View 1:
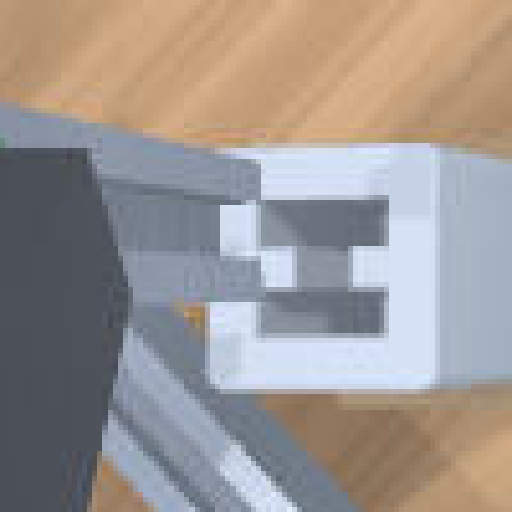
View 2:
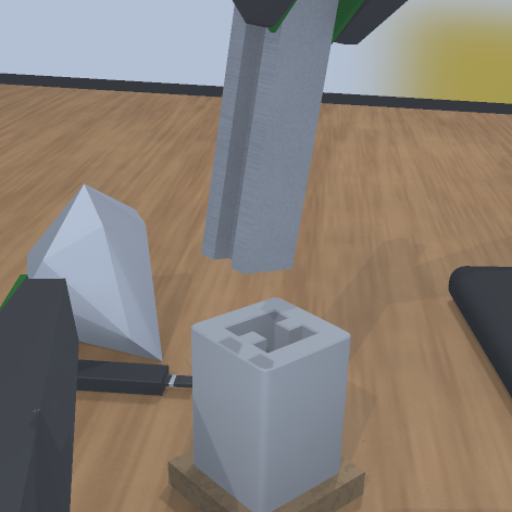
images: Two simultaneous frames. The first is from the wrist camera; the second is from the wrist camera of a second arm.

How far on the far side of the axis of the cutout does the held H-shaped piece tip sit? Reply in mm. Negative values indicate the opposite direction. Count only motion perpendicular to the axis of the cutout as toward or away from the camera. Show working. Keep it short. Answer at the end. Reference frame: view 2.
View 2: tip at (246, 261), cutout at (271, 329)
View 1: tip at (191, 233), cutout at (320, 267)
Let g be the gap along the axis, d the offset away from view 2's camera, and s the offset to the right in view 2
s ≈ -5.7 mm
In view 2 it looks 14.6 mm out along the axis: 0.89 g + 0.45 d + 0.01 s = 14.6
In view 1 it looks -2.8 mm across the axis (down is positive): -0.79 d + 0.61 s = -2.8
Solving: g = 16.9 mm, d = -0.9 mm
=> -0.9

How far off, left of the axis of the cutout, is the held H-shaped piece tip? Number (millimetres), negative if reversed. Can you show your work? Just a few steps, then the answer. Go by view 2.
Tip at (246, 261), cutout at (271, 329)
Gap along the axis ≈ 16.9 mm
Pushed straight in, it lands at (245, 330)
Its miss has a component of 25.5 px left
Scale that way ≈ 4.45 px/mm
Offset = 25.5 / 4.45 = 5.7 mm
=> 5.7

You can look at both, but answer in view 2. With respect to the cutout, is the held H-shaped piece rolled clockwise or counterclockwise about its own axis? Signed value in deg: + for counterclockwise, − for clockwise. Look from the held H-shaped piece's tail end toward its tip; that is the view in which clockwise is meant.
1

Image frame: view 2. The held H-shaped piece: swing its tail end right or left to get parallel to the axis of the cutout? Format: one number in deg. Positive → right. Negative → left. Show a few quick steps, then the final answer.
Tip at (246, 261)
30 mm back along its center line: (268, 120)
If it were straight, that would be at (249, 121)
The difference has a component of 19.1 px right
At about 5.0 px/mm, that's 19.1 / 5.0 = 3.8 mm
Its tail end leans asin(3.8 / 30) = 7° that way, so its tip points left
=> -7

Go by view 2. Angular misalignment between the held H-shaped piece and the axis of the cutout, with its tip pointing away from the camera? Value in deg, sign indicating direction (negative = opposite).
-6

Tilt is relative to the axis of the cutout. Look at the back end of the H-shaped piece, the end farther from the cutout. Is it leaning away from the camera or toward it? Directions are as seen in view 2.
Away
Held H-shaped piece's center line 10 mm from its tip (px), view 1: (149, 229)
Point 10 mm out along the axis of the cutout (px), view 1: (272, 265)
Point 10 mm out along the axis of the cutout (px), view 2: (272, 289)
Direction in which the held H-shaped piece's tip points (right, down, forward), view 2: [-0.18, 0.94, 0.31]
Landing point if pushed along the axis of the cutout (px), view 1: (278, 239)

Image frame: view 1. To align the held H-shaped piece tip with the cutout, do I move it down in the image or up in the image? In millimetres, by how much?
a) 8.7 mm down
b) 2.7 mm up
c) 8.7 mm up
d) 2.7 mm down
d

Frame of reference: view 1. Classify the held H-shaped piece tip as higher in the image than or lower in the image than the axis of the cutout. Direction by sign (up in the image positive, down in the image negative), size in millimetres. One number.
2.7
